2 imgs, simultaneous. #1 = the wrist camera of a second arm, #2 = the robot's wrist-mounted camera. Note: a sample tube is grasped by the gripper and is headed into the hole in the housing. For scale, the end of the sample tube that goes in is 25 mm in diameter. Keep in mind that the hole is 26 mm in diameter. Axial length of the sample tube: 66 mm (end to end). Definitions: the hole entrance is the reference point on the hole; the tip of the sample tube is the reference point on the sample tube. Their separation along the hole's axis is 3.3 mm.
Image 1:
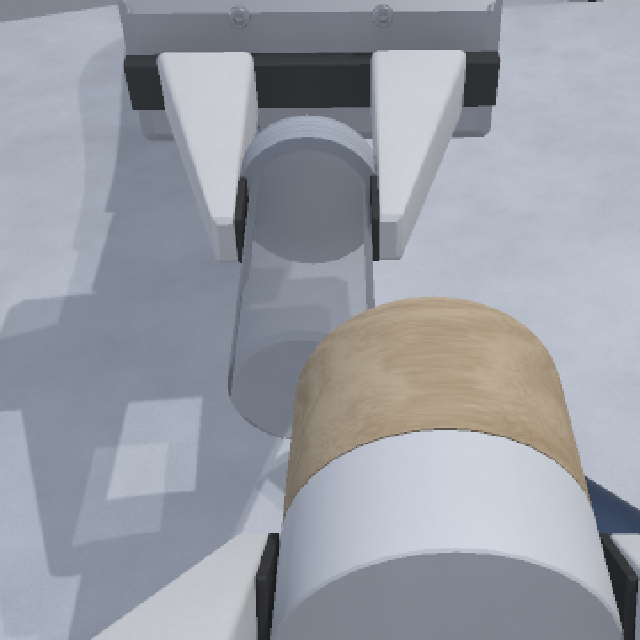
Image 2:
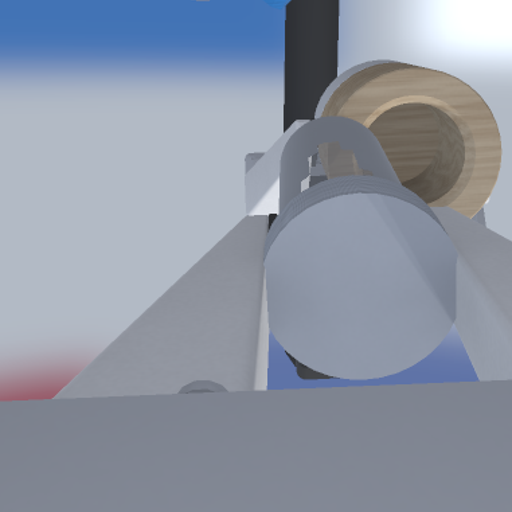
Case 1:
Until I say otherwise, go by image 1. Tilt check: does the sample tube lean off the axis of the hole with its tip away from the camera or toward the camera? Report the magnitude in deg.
5° away
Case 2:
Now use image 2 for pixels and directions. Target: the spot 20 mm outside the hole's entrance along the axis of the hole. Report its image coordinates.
[433, 173]
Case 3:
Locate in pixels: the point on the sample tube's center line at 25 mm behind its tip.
[340, 200]
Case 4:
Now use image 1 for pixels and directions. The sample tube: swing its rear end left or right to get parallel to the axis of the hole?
Right
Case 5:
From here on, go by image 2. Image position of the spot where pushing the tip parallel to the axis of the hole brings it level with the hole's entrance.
[331, 163]
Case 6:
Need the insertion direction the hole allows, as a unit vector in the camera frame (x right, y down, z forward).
[-0.02, -0.16, 0.99]
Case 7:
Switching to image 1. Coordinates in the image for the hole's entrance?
[427, 408]
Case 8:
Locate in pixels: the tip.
[303, 392]
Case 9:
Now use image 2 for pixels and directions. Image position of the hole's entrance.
[414, 156]
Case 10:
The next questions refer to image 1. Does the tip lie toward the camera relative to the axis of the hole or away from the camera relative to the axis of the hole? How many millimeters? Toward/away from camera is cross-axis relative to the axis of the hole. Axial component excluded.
0.4 mm toward
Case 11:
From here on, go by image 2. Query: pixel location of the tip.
[332, 166]
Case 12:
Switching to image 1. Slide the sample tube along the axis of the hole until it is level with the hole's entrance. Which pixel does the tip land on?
[302, 405]
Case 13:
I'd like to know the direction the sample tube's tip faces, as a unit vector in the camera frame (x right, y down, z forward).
[0.03, 0.72, -0.69]
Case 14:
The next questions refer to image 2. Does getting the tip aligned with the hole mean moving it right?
Yes
